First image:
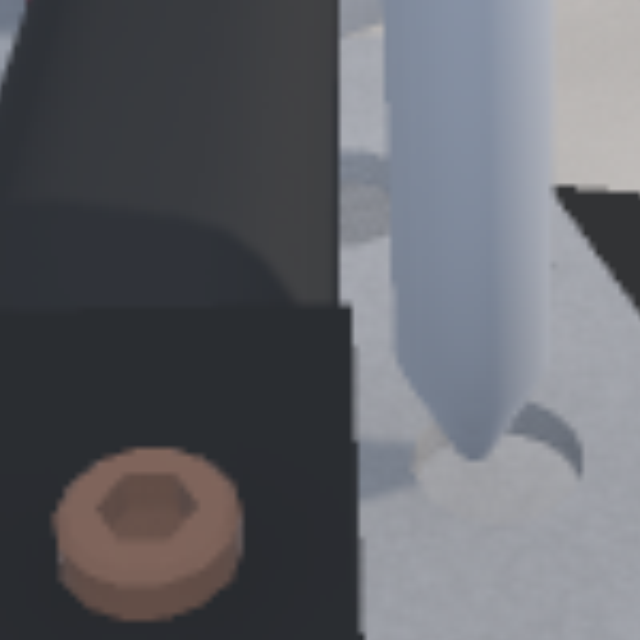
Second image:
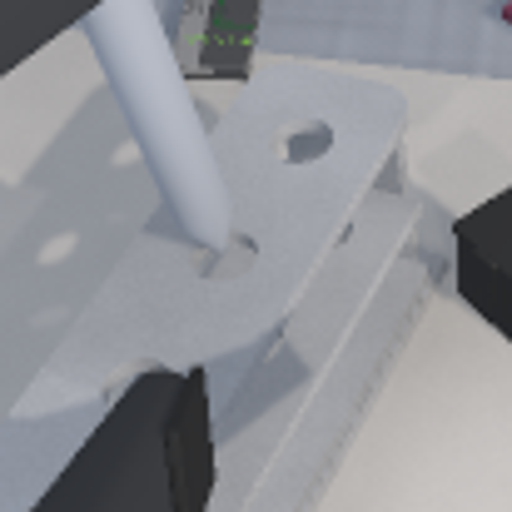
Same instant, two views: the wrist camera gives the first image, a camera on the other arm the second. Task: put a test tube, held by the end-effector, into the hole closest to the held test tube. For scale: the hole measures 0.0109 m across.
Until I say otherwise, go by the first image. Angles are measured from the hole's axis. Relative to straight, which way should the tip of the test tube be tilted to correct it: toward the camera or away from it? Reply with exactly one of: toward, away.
toward
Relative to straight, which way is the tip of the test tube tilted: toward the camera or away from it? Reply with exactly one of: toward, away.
away
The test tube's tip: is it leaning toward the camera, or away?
away
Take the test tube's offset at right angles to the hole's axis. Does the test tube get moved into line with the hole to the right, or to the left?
right
